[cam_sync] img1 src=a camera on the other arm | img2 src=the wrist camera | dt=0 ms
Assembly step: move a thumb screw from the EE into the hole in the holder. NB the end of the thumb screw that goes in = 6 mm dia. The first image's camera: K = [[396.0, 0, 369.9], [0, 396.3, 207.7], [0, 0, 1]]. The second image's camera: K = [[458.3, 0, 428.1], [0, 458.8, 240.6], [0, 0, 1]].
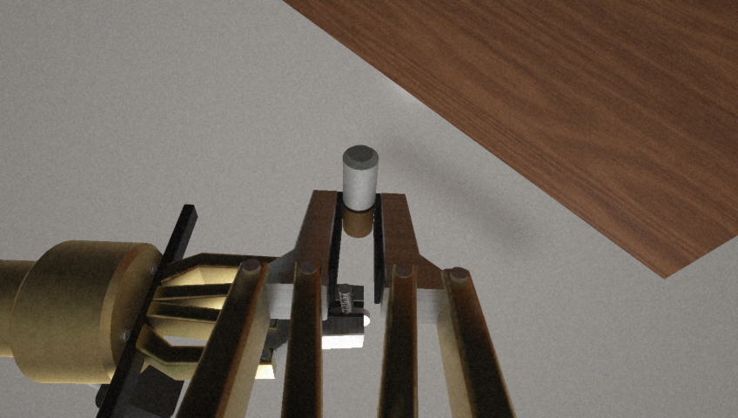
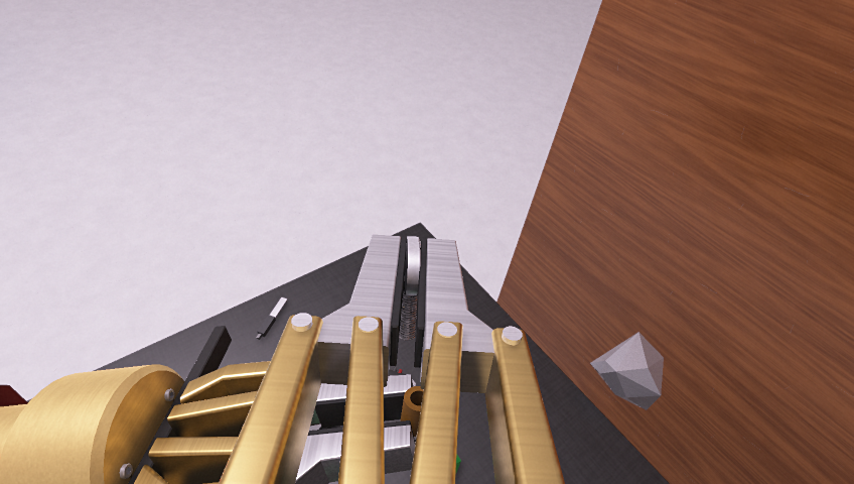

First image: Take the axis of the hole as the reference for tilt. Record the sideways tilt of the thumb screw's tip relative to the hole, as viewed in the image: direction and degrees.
Left, 4°

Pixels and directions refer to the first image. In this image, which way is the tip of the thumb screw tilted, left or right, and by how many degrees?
Left, 4 degrees

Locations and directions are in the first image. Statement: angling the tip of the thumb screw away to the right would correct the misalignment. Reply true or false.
true

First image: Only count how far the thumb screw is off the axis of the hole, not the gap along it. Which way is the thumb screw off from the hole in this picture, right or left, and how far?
Left, 4.8 mm

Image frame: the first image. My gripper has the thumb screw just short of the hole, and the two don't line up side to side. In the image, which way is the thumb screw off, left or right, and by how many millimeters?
Left, 4.8 mm

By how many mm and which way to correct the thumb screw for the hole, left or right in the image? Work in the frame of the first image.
4.8 mm right

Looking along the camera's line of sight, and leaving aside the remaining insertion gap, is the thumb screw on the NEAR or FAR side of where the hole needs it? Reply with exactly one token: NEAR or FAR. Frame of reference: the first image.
NEAR

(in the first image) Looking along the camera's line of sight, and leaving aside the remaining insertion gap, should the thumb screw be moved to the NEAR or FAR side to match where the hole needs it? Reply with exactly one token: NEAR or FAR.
FAR

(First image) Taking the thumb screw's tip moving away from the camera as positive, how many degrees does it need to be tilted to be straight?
-3°

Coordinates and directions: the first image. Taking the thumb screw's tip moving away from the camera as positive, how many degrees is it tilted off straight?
3°
